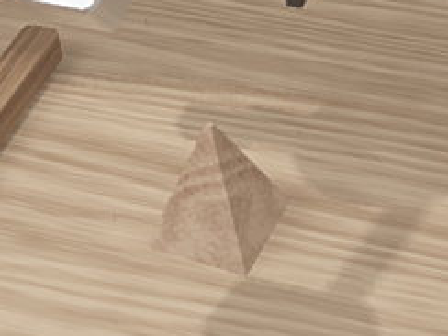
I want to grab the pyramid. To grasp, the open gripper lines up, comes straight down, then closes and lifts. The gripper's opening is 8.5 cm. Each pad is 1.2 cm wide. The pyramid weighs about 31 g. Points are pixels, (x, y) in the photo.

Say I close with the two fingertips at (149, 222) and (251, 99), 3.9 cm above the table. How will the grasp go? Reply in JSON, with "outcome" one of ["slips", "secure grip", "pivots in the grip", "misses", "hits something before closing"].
{"outcome": "secure grip"}
